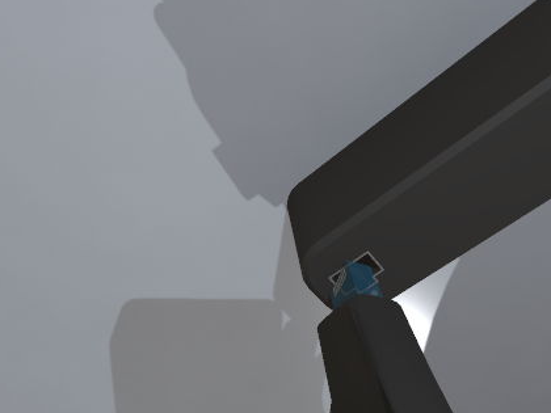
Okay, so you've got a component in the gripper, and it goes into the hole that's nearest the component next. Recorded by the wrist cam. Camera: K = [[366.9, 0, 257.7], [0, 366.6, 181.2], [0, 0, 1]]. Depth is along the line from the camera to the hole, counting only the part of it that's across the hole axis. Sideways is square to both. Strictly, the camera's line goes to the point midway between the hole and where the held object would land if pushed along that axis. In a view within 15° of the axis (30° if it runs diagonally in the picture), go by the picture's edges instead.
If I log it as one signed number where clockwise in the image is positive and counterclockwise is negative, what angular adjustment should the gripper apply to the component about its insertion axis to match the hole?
33°

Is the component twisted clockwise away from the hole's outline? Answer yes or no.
No

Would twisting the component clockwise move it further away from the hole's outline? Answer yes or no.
No

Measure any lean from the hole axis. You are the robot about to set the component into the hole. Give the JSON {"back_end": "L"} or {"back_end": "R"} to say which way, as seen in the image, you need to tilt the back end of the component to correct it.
{"back_end": "R"}

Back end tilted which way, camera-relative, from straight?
Away from the camera.

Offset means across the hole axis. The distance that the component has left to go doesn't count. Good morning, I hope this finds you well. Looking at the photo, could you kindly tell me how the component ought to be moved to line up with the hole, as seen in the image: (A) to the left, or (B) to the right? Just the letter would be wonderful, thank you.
B

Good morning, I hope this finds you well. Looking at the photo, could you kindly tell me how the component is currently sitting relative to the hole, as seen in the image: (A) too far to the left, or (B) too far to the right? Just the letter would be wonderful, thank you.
A
